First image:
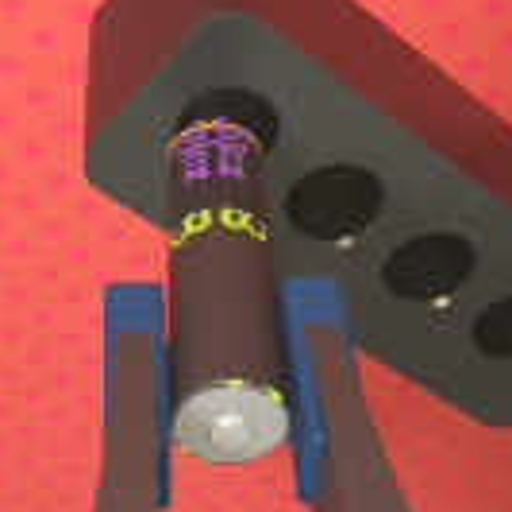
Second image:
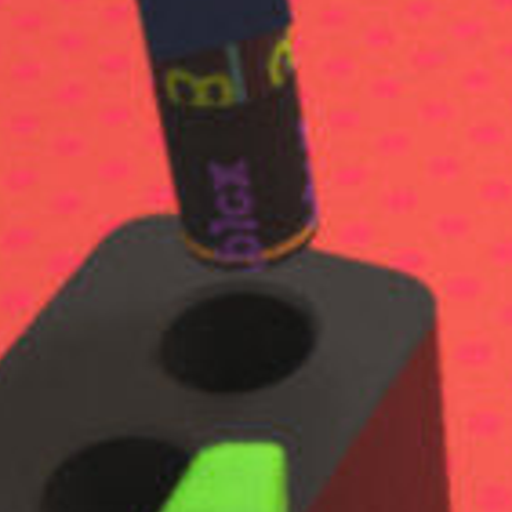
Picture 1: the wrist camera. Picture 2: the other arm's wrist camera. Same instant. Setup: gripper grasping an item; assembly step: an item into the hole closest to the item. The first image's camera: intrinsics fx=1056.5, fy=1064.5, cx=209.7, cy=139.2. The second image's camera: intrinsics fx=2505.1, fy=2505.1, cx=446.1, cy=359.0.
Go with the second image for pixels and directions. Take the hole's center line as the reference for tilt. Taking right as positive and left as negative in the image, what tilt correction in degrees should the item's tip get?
-2°
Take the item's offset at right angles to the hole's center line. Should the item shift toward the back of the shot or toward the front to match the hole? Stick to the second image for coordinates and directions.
Toward the front
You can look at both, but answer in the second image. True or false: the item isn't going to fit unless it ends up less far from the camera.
True
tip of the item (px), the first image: (214, 155)
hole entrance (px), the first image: (228, 135)
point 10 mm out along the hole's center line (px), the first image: (234, 171)
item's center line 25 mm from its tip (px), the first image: (221, 271)
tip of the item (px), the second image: (252, 231)
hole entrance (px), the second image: (234, 335)
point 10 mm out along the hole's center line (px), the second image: (224, 262)
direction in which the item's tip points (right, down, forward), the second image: [0.09, 0.76, 0.65]
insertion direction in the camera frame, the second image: [0.05, 0.74, 0.67]
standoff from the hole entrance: 10.7 mm
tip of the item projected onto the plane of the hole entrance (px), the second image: (262, 309)
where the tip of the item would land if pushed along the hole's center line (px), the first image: (209, 116)
